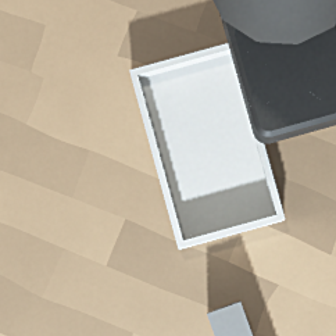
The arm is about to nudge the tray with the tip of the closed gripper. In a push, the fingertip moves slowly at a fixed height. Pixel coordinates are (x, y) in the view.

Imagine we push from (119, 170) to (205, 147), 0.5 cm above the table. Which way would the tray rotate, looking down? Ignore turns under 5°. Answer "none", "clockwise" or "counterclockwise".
none
